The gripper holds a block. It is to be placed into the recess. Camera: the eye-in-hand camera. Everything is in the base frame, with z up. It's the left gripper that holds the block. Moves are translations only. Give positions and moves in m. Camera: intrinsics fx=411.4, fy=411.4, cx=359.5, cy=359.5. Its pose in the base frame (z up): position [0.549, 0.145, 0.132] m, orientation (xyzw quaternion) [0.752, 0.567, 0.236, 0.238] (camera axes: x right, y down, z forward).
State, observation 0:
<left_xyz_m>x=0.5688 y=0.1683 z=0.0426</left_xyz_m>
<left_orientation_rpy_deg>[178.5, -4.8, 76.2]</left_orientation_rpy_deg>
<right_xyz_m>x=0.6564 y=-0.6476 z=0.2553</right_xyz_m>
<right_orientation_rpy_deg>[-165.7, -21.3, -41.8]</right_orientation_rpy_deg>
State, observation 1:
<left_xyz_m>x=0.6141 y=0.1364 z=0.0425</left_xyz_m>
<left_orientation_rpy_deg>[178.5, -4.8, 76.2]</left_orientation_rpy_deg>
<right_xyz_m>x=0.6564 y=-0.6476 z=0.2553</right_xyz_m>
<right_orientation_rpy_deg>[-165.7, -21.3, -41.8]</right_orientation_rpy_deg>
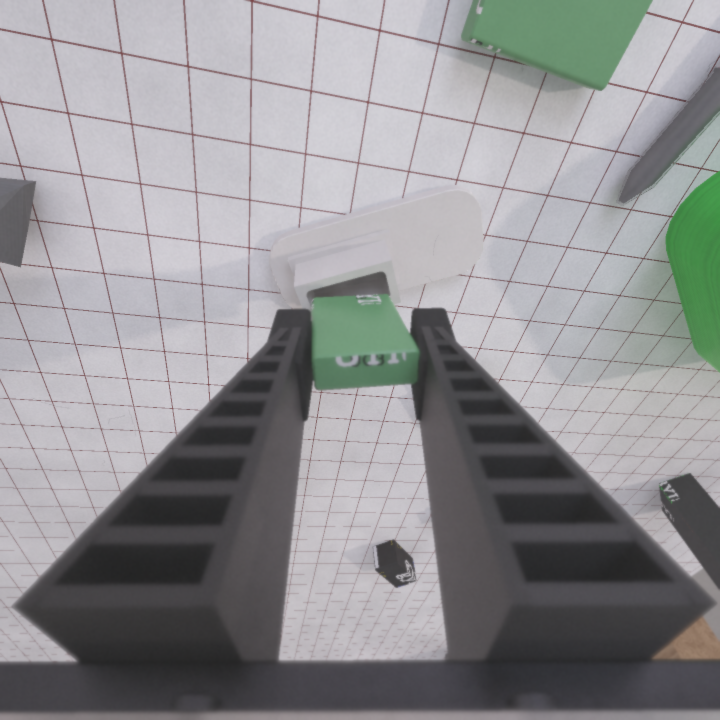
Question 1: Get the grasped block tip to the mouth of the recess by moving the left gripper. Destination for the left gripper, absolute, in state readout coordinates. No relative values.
x=0.6096 y=0.1369 z=0.0413

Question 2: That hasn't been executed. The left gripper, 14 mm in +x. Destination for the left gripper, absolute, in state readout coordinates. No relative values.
x=0.6281 y=0.1364 z=0.0425
